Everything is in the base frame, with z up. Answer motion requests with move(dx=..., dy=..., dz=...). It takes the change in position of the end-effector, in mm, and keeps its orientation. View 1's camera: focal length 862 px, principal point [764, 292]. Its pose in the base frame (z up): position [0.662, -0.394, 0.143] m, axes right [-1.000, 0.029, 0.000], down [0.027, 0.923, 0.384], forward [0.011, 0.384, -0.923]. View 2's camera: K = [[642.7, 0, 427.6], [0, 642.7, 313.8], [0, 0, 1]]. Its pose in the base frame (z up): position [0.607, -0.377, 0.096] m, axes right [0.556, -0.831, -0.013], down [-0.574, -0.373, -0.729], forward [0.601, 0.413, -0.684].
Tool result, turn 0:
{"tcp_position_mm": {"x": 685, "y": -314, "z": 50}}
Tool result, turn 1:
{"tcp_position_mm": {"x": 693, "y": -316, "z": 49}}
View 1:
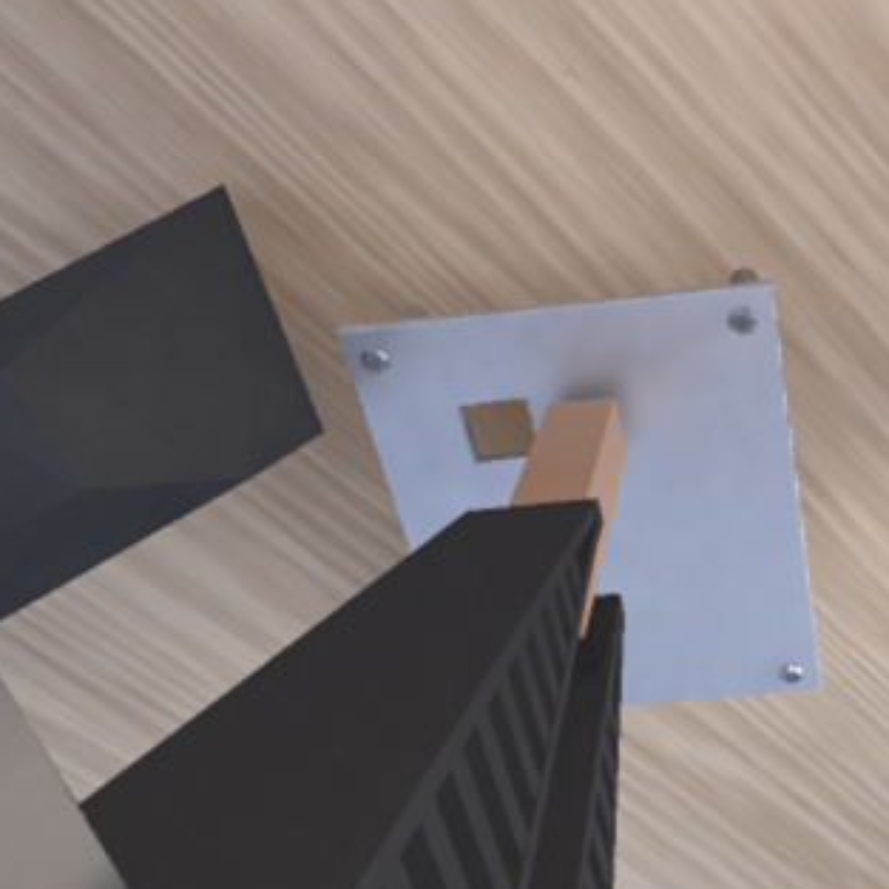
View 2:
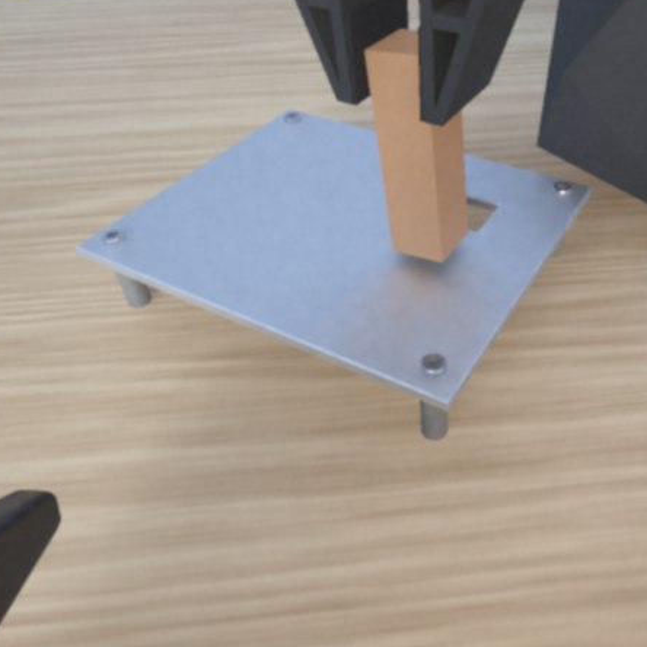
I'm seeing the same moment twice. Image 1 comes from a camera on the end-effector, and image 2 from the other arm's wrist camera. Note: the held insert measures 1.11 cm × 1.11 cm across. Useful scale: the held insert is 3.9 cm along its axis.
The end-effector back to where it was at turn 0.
move(dx=-8, dy=2, dz=1)

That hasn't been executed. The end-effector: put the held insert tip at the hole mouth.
move(dx=16, dy=2, dz=-2)

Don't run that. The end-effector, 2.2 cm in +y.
move(dx=0, dy=22, dz=0)
